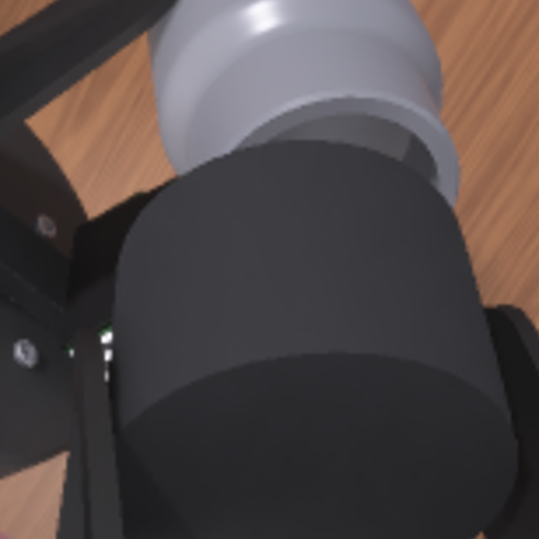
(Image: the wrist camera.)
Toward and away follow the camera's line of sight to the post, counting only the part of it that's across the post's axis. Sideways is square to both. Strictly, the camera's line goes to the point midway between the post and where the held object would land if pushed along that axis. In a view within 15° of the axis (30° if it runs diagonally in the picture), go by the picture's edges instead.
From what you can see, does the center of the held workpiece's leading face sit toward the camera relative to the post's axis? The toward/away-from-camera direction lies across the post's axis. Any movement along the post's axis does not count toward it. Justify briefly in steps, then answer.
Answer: Leading end at (292, 281), post at (333, 205)
Gap along the axis ≈ 15.4 mm
Pushed straight on, it lands at (271, 193)
Its miss has a component of 27.9 px toward the camera
Scale that way ≈ 6.19 px/mm
Offset = 27.9 / 6.19 = 4.5 mm
Answer: Yes
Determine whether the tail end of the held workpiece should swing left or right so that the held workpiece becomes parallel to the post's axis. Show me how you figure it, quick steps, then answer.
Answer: Leading end at (292, 281)
20 mm back along its center line: (304, 420)
If it were straight, that would be at (323, 421)
The difference has a component of 18.6 px left
At about 10.34 px/mm, that's 18.6 / 10.34 = 1.8 mm
Its tail end leans asin(1.8 / 20) = 5° that way, so its leading end points right
Answer: Right
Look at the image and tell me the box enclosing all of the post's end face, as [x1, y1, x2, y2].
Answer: [205, 97, 455, 297]
